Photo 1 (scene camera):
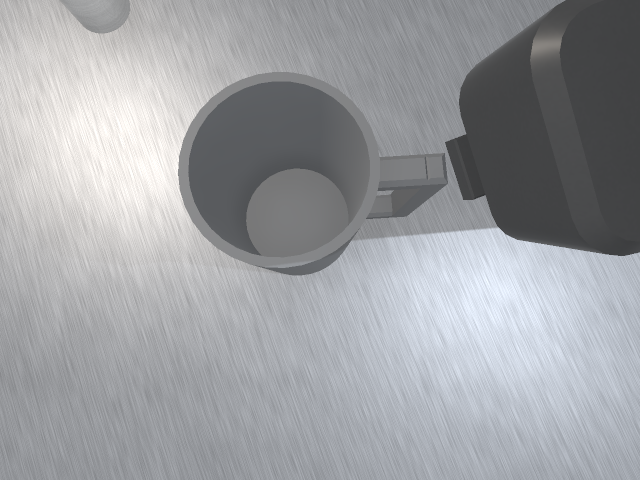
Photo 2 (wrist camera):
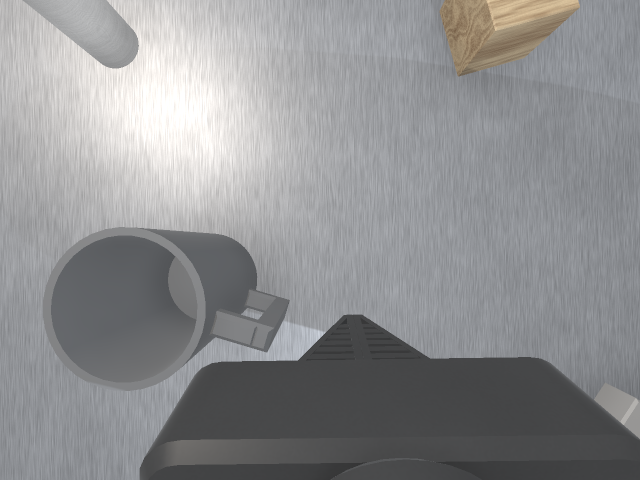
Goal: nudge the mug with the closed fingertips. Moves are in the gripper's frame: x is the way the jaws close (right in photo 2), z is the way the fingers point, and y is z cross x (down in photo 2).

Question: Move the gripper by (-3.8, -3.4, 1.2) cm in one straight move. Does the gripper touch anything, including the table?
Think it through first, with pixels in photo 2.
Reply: Path of the gripper's tip: (352, 323) to (277, 253)
Height above the table: 7.6 cm to 7.2 cm
Nothing is in the way.
Answer: No
